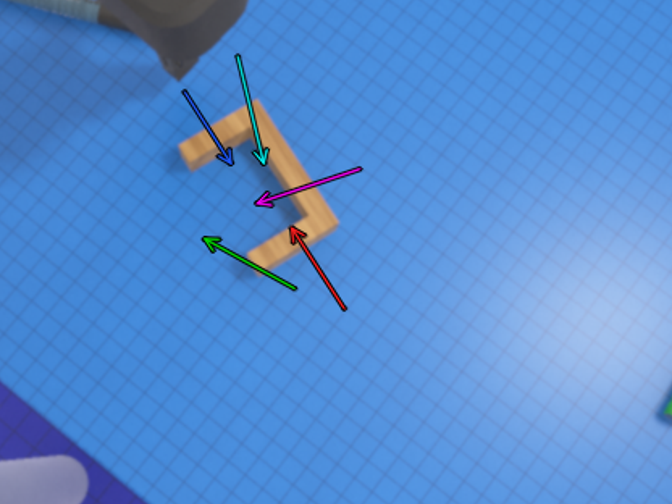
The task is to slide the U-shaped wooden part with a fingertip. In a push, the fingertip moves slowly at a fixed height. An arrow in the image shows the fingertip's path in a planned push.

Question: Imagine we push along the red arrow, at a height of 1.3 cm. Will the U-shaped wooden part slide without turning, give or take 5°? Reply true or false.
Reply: true
